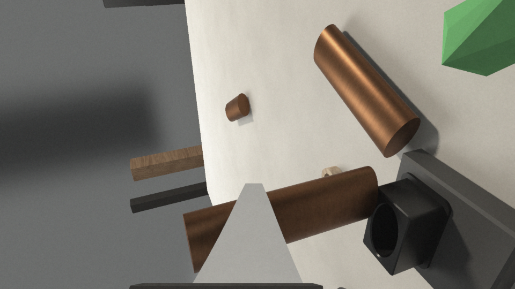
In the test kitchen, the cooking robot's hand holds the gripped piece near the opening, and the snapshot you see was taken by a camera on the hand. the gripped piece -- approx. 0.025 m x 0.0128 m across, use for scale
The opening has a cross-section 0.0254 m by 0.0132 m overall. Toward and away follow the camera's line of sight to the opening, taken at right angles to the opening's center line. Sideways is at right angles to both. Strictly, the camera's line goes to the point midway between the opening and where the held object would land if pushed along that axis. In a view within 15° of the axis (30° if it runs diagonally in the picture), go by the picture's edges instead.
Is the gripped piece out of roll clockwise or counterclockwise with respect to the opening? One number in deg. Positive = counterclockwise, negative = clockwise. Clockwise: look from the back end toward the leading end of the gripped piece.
-1.9

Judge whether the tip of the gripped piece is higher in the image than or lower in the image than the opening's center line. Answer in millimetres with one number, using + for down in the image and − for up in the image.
-15.3

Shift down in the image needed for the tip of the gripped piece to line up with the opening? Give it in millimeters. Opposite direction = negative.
15.3
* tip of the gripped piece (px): (365, 193)
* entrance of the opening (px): (383, 231)
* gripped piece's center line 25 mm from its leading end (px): (307, 210)
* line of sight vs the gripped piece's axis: 57.3°
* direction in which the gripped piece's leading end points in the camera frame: [0.93, -0.20, 0.30]
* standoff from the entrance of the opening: 1.8 mm
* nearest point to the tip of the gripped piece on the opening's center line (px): (379, 233)
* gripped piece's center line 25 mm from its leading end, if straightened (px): (307, 210)
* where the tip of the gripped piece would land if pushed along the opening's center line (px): (369, 192)
